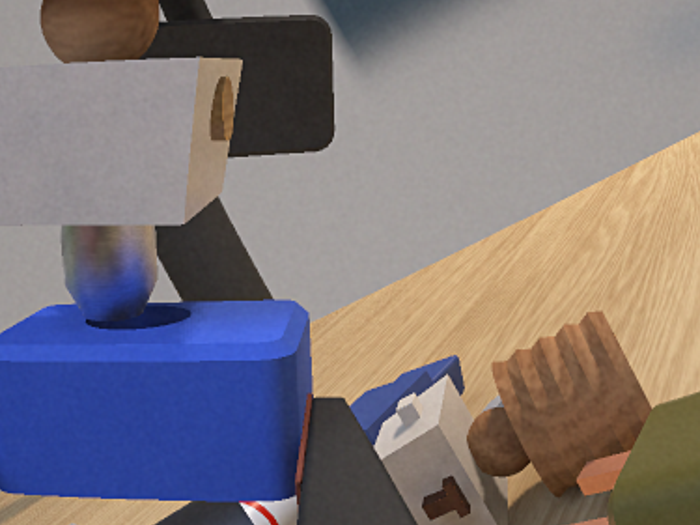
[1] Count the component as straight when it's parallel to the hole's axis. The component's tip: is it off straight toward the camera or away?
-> Away, by 4°.
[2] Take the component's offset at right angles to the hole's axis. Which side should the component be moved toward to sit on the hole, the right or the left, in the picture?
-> right
